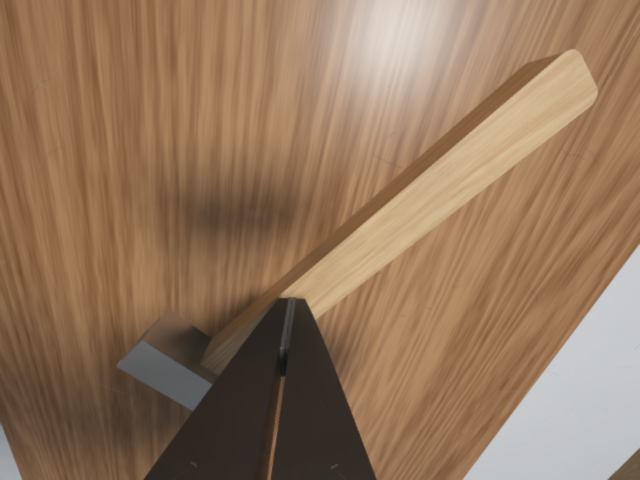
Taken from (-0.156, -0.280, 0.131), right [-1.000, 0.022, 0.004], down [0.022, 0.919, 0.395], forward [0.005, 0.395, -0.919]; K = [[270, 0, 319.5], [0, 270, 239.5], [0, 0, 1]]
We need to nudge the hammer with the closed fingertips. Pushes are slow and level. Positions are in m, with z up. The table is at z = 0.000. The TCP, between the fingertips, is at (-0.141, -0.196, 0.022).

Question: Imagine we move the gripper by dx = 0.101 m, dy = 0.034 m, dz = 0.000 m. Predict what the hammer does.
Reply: It slides, and turns counterclockwise by about 35° (seen from above).

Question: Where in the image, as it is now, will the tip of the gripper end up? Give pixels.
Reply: (111, 364)
